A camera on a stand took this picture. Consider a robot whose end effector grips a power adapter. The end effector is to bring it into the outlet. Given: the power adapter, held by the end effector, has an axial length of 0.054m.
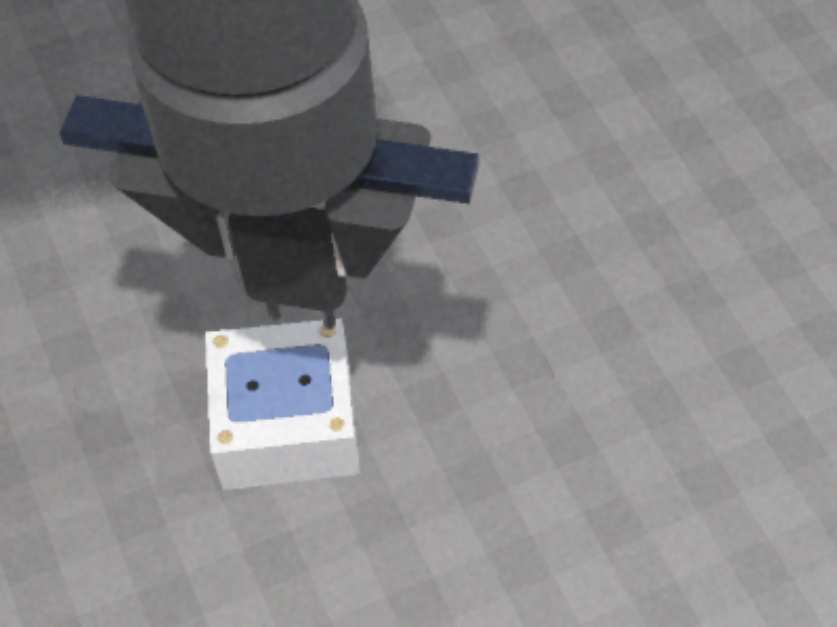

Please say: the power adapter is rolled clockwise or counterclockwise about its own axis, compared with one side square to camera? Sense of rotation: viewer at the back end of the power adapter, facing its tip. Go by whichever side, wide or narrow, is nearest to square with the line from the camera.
Clockwise

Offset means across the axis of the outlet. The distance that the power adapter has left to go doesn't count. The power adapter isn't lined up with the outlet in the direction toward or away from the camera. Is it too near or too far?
Too near

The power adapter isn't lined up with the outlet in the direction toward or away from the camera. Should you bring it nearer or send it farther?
Farther

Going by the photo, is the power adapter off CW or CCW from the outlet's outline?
It's off 18° CW.

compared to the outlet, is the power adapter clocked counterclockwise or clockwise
clockwise

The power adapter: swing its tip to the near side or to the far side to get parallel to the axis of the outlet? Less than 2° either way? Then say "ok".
ok

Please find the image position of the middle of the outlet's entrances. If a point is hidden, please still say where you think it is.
(278, 382)

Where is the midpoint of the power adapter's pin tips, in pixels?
(302, 320)

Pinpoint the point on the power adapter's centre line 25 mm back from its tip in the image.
(293, 276)

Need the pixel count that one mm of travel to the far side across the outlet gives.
2.3

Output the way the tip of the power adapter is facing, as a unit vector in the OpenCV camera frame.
[-0.05, 0.50, 0.86]

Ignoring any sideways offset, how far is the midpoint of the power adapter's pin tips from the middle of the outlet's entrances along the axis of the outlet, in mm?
42 mm

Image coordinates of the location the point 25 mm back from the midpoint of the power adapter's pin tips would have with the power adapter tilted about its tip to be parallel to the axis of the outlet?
(293, 275)

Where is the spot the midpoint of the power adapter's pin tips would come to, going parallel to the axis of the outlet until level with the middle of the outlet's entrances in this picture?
(315, 386)
